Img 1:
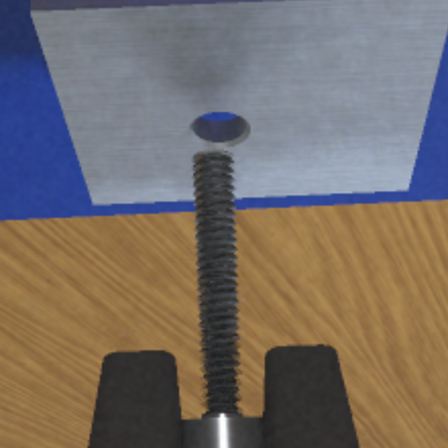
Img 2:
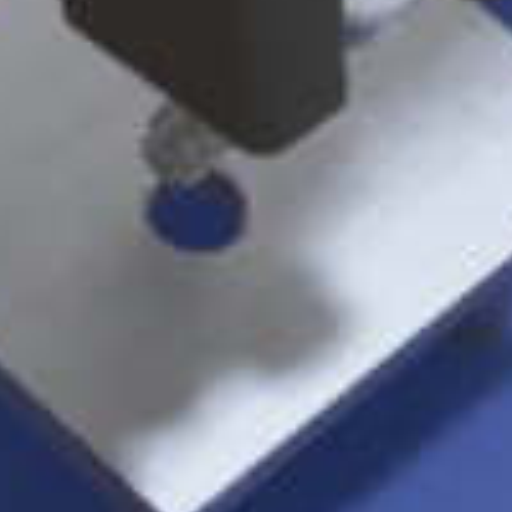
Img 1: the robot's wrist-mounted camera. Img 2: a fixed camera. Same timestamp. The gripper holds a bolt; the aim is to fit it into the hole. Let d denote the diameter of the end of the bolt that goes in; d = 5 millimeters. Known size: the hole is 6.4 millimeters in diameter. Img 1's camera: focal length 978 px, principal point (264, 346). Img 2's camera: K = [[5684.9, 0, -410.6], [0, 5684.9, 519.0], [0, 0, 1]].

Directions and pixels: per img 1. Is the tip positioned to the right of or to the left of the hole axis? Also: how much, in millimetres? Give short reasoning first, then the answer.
Tip at (212, 155), hole at (219, 130)
Gap along the axis ≈ 4.7 mm
Pushed straight in, it lands at (211, 120)
Its miss has a component of 7.4 px to the left
Scale that way ≈ 8.47 px/mm
Offset = 7.4 / 8.47 = 0.9 mm
So: 0.9 mm left

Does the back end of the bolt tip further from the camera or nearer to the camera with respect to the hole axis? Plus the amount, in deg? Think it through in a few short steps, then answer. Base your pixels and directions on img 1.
If it were straight, the bolt would be seen about 57° from end-on
It's seen about 74° from end-on
Its back end leans 74 - 57 = 17° further from the camera, so its tip points nearer to the camera
So: 17° further

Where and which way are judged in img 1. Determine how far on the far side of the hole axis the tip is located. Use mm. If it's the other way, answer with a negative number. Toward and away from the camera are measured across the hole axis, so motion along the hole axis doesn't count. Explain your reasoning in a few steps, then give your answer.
Img 1: tip at (212, 155), hole at (219, 130)
Img 2: tip at (175, 150), hole at (198, 205)
Let g be the gap along the axis, d the offset away from img 1's camera, and s the offset to the right in img 1
s ≈ -0.9 mm
In img 1 it looks 2.7 mm out along the axis: 0.82 g + 0.57 d = 2.7
In img 2 it looks 3.1 mm out along the axis: 0.56 g - 0.5 d + 0.67 s = 3.1
Solving: g = 4.7 mm, d = -2.1 mm
So: -2.1

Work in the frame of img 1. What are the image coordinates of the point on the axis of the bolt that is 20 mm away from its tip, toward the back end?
(219, 327)

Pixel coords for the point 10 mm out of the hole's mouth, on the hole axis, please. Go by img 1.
(222, 203)

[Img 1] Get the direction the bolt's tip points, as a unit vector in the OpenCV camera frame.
[-0.04, -1.00, 0.09]

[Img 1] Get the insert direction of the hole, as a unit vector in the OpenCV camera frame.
[-0.05, -0.92, 0.38]

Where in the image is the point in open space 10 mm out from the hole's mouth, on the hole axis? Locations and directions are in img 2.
(217, 116)

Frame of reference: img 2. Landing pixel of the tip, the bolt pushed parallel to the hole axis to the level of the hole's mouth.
(166, 191)

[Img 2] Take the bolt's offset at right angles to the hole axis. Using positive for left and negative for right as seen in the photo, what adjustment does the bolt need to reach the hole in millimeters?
-2.1 mm
